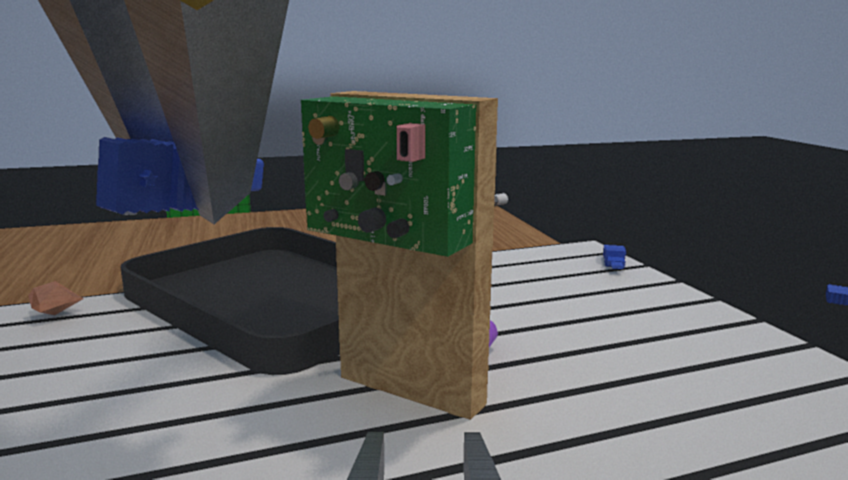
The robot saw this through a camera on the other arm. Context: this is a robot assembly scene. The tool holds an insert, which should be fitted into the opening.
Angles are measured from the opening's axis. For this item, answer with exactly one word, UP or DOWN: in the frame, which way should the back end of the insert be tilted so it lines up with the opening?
DOWN

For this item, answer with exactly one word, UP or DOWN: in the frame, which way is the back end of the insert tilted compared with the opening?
UP

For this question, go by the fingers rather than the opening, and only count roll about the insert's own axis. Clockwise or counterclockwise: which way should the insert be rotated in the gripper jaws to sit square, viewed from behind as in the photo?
Clockwise

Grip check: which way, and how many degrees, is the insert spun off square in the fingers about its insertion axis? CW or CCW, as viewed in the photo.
CCW 21°

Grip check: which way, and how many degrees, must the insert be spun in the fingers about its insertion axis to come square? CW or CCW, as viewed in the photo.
CW 21°

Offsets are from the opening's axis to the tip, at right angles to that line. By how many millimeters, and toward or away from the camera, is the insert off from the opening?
4.3 mm toward the camera.

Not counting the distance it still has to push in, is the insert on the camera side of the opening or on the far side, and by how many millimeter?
On the camera side, 4.3 mm.
